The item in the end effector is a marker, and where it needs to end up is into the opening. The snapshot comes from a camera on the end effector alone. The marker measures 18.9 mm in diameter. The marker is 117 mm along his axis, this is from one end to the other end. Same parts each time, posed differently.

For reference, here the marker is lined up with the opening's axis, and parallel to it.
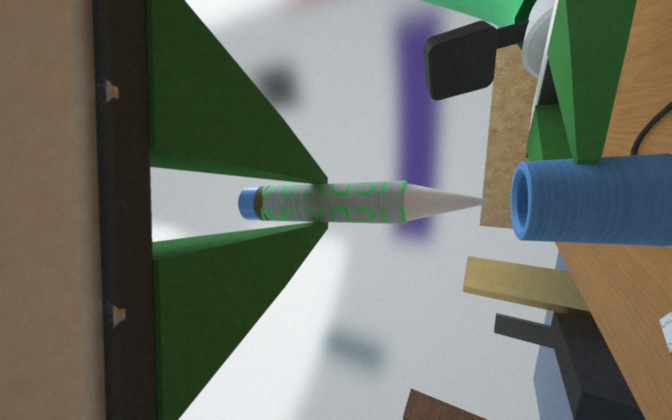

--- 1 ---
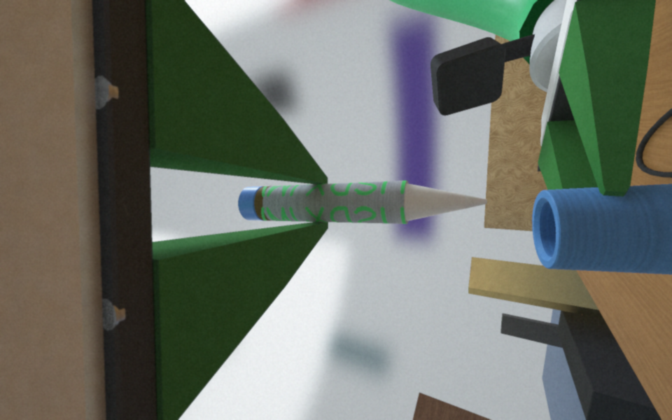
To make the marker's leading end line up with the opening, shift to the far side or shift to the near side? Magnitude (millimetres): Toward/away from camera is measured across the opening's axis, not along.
Far side, 4.1 mm
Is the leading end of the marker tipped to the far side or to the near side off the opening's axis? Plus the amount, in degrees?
0°
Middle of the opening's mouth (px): [543, 229]

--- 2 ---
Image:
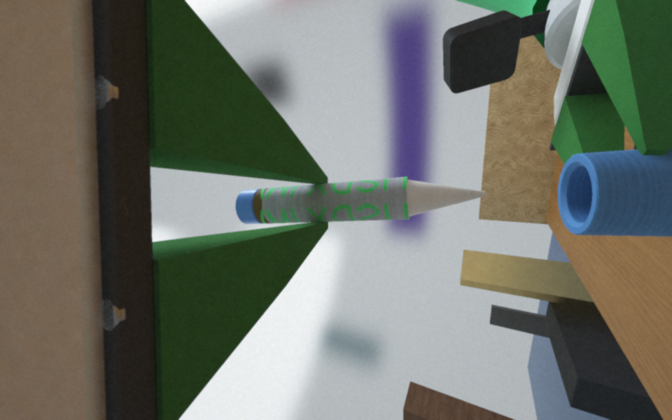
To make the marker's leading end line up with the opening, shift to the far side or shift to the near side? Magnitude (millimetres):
Near side, 1.2 mm
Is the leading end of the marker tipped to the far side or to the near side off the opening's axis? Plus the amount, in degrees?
Far side, 2°
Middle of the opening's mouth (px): [574, 194]

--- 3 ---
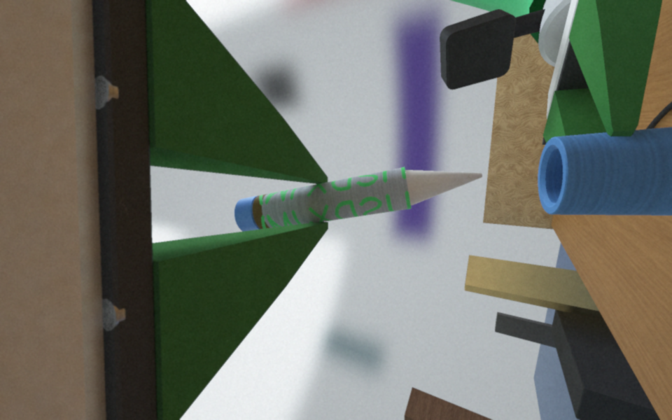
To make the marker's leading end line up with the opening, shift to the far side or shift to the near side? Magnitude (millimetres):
Near side, 1.2 mm
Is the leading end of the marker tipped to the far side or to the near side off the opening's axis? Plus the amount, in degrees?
Far side, 7°
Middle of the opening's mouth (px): [550, 176]

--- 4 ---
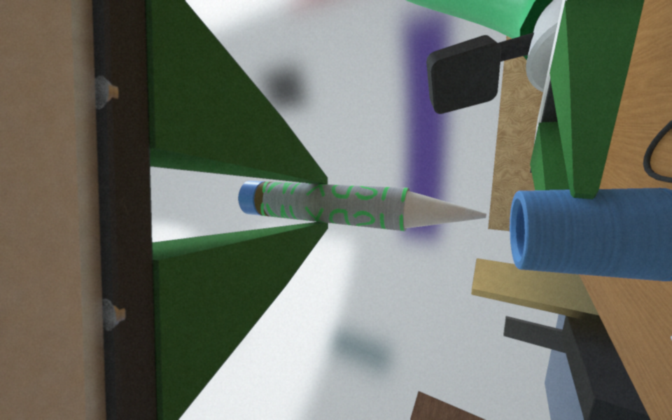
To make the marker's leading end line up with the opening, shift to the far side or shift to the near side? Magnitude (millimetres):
Far side, 0.5 mm
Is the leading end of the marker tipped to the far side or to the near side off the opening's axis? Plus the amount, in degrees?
Far side, 2°
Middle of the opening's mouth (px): [517, 229]

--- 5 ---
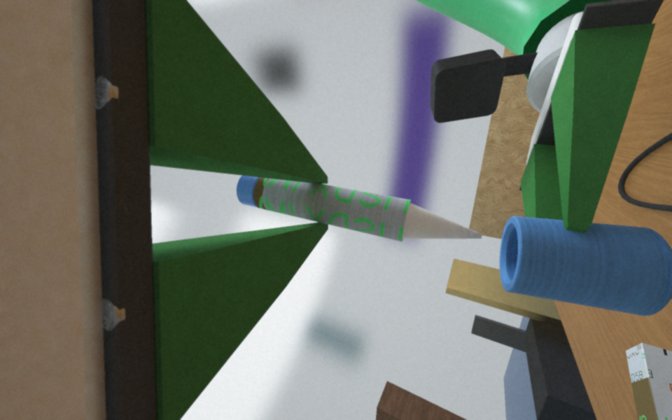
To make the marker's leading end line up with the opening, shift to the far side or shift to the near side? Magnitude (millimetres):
Near side, 1.6 mm
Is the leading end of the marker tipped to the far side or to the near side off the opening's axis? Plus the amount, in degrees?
Far side, 3°
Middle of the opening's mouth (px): [508, 253]

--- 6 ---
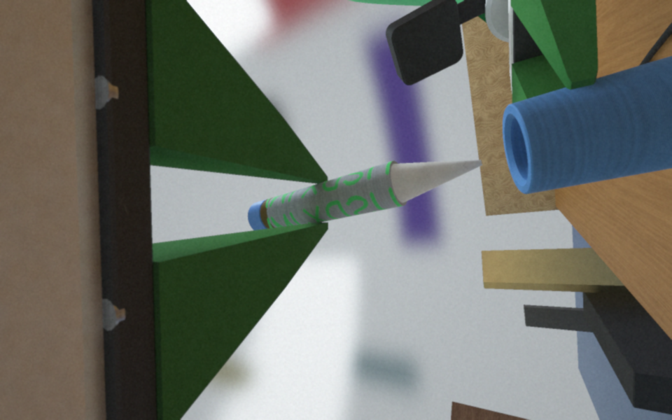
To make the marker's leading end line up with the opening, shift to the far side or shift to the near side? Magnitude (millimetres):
Near side, 2.2 mm
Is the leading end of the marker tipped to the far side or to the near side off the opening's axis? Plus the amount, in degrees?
Near side, 10°
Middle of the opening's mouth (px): [515, 150]

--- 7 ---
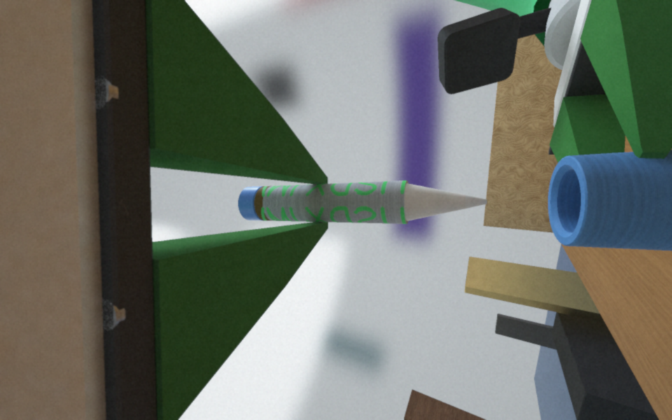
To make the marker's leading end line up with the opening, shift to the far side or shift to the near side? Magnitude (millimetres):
Near side, 8.8 mm
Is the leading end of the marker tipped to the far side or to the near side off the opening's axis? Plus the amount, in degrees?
0°
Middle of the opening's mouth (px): [563, 201]
